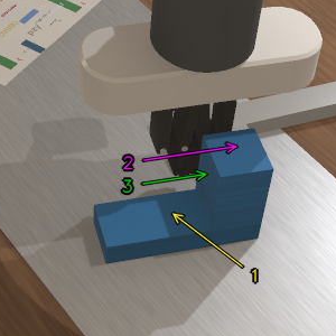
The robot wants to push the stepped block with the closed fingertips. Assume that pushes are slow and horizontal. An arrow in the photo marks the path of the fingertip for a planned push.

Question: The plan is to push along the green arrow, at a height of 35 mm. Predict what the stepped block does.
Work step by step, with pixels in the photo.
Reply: The push goes from [142, 183] to [205, 174].
In the photo, it goes mostly right.
The center of mass is at [203, 201]. Projected to the push's height, it's at [205, 192].
The push's line passes above the center of mass.
Pushing right, above the center of mass, turns it clockwise.
Answer: It slides, and turns clockwise by about 15° (seen from above).
